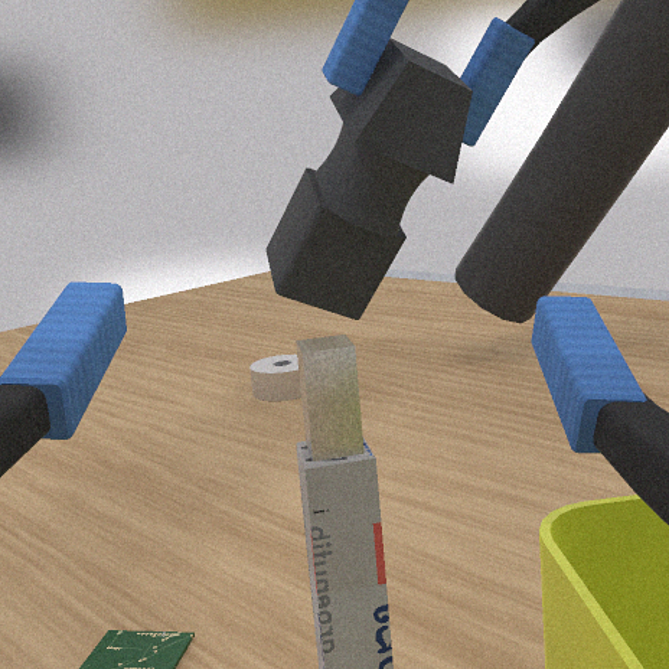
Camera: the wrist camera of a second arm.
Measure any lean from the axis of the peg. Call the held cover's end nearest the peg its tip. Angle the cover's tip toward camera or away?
toward

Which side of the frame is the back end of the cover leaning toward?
Right

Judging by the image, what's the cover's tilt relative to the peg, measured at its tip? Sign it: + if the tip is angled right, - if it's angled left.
-30.2°

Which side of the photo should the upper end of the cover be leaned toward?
The left.

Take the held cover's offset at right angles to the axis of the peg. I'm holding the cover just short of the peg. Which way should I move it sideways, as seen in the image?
Right.

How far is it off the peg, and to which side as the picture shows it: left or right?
1.8 mm to the left

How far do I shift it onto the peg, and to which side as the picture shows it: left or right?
1.8 mm to the right

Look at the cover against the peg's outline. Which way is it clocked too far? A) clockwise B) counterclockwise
B

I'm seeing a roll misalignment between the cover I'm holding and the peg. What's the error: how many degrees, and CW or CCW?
4.7° CCW
